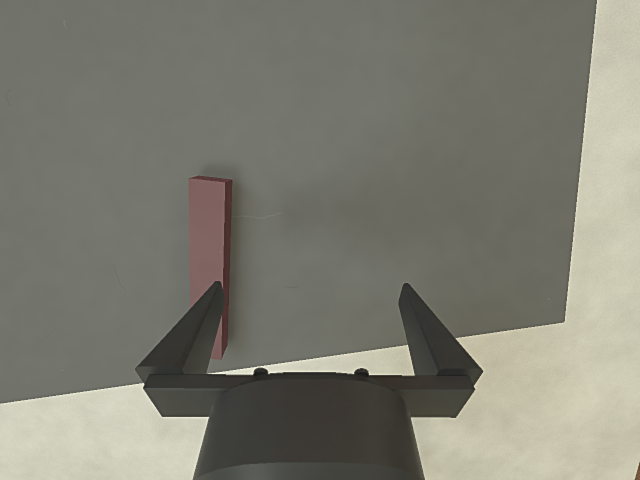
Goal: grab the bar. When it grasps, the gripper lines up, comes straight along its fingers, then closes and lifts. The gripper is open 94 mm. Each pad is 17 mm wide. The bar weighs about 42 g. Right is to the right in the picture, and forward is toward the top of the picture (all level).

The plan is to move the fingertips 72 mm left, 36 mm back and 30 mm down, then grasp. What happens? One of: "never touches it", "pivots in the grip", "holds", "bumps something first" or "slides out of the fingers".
never touches it

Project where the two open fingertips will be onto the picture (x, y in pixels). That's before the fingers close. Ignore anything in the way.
(131, 320) and (274, 321)

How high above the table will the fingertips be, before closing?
26 mm

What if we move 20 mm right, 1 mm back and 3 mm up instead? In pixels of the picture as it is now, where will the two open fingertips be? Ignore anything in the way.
(261, 295) and (440, 297)

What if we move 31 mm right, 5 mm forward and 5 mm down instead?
(282, 278) and (454, 280)

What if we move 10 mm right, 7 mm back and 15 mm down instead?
(249, 289) and (410, 291)

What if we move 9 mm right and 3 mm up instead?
(239, 293) and (419, 295)

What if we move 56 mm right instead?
(329, 290) and (504, 292)

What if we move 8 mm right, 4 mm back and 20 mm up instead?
(229, 319) and (428, 321)

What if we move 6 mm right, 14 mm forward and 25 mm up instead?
(217, 288) and (431, 291)
